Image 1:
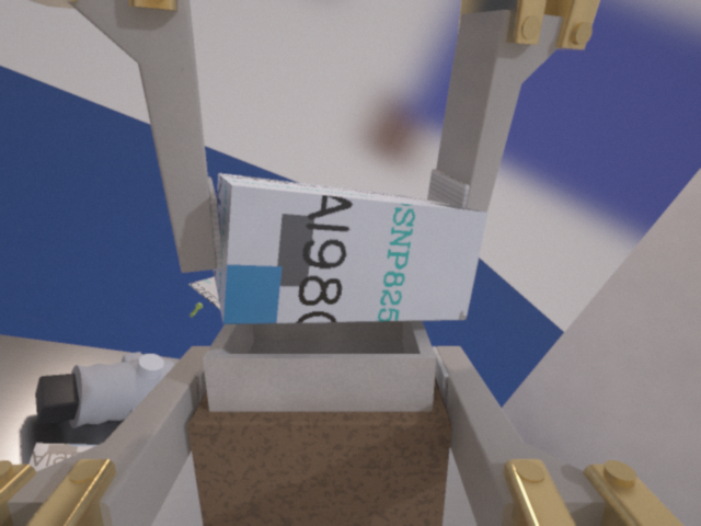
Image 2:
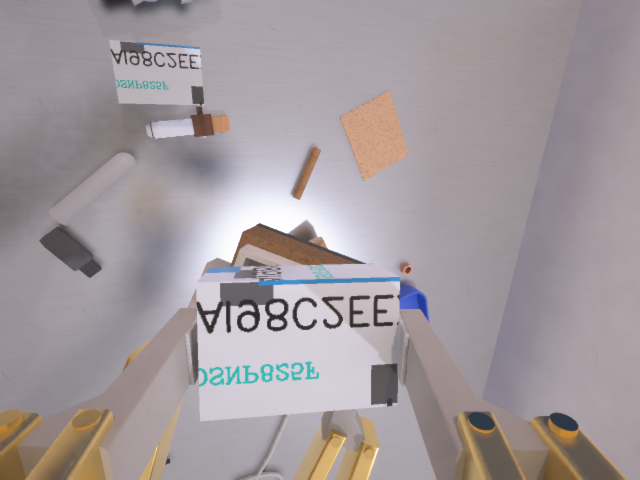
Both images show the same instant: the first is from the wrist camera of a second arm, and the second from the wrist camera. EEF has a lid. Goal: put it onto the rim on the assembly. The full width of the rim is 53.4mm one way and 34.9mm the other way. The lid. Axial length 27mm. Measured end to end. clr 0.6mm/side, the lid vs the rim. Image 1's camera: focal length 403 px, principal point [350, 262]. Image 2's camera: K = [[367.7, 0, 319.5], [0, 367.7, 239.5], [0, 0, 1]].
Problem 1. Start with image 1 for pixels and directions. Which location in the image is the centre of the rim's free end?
[324, 323]
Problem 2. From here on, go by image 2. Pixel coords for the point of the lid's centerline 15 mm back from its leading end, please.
[298, 333]
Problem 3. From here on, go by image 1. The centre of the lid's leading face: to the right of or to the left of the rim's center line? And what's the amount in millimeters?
2.1 mm right
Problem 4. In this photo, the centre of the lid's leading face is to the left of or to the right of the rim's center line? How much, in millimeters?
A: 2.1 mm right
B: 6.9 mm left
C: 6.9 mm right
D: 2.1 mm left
A
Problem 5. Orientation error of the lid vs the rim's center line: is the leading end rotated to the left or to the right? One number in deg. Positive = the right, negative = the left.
-8
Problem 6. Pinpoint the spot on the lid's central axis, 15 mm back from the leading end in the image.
[338, 238]
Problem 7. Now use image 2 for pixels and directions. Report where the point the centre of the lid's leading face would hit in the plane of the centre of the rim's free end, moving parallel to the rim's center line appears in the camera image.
[296, 312]
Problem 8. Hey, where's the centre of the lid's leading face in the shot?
[295, 319]
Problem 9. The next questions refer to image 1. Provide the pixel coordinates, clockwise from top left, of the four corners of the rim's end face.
[241, 297], [413, 297], [436, 358], [202, 358]
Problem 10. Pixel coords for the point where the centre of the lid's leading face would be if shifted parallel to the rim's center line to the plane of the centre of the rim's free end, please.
[331, 320]
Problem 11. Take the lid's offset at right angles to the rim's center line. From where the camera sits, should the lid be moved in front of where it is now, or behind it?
in front
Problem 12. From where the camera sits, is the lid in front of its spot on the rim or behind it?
behind
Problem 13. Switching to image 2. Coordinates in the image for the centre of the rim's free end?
[290, 315]
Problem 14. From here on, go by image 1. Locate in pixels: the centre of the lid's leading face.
[331, 293]
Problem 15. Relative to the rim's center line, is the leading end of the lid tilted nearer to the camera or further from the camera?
Nearer
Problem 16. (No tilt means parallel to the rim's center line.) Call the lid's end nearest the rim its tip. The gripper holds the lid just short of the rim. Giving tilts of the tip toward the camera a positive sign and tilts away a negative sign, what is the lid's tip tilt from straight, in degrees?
+5°
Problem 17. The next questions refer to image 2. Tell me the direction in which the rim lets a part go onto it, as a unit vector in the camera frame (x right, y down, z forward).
[0.01, -0.13, 0.99]
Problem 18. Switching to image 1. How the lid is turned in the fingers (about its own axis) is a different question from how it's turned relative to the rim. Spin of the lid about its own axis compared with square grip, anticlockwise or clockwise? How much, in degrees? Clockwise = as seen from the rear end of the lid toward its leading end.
0°
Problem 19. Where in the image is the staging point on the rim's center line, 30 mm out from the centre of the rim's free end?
[321, 213]
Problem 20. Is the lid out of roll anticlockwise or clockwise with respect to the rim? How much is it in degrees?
21° anticlockwise
